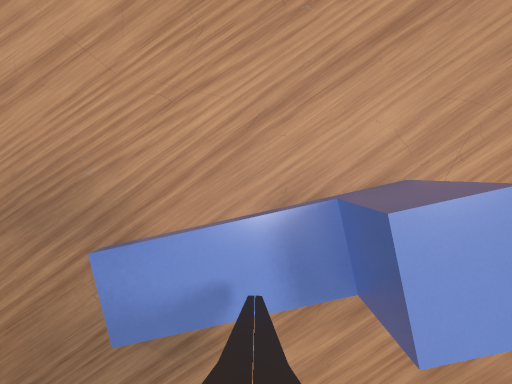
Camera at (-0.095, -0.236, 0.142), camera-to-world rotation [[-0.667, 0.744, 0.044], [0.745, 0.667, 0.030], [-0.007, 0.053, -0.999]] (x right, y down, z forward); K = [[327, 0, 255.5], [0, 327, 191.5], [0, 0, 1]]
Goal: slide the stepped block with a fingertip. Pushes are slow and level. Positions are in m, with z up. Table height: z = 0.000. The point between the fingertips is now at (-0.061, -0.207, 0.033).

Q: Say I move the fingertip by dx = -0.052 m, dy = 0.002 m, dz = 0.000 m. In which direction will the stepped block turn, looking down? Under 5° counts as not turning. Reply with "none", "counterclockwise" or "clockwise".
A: clockwise

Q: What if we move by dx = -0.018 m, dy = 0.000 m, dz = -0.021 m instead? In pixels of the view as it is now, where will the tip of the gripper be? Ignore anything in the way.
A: (285, 251)

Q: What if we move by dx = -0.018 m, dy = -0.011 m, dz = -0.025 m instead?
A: (264, 233)
